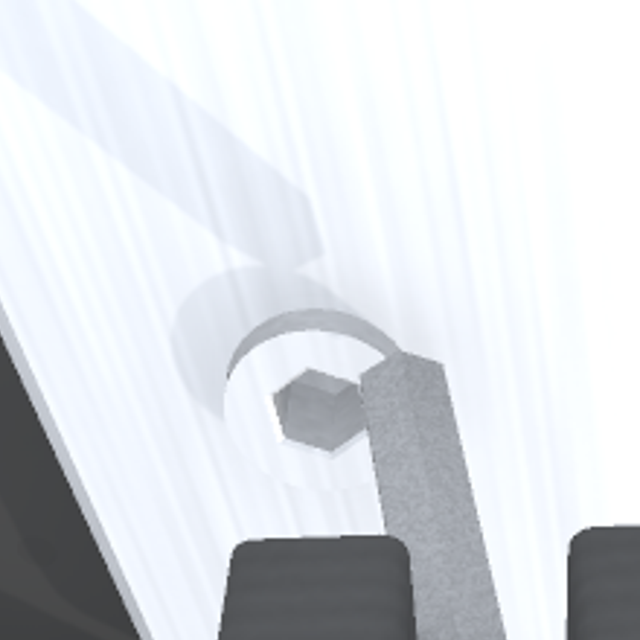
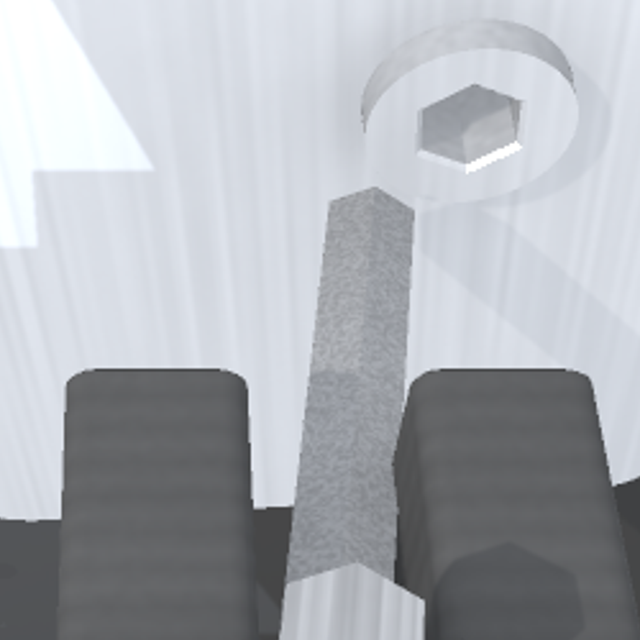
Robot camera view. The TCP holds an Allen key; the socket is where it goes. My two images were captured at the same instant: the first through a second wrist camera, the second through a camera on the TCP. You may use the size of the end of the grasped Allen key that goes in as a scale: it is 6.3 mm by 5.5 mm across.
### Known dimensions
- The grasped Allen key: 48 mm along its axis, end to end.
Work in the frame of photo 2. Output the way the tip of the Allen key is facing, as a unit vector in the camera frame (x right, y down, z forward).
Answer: [0.15, -0.72, 0.68]
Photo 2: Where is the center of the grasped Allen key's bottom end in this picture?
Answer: [369, 221]
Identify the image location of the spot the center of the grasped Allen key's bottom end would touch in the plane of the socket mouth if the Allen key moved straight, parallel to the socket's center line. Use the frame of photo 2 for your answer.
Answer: [365, 181]
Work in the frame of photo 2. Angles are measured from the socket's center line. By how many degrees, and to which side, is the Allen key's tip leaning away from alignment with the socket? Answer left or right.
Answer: 6 degrees, right
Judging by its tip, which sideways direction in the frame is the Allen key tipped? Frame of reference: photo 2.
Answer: Right
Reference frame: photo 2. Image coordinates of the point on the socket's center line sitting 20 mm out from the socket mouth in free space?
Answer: [511, 381]
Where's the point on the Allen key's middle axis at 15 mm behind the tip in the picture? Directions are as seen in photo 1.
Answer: [437, 556]
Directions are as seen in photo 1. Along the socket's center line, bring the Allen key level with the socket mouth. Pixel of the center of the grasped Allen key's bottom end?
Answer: [402, 352]
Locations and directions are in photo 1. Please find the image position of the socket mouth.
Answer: [319, 414]
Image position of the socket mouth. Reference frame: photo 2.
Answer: [470, 129]
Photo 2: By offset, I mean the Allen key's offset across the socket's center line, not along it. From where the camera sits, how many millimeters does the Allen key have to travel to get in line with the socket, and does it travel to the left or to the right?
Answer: 7.1 mm, to the right
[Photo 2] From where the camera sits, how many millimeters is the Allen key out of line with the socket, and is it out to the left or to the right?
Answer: 7.1 mm, to the left
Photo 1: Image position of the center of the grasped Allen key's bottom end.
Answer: [401, 383]
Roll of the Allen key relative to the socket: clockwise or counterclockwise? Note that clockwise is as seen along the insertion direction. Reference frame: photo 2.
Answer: Clockwise
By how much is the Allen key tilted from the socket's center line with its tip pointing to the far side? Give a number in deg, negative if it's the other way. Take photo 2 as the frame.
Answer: +11
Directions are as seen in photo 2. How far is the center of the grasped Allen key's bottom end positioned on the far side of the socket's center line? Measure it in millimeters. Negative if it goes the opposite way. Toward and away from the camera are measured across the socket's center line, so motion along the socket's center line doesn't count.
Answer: +3.2
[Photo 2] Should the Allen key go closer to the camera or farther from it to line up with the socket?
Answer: Closer
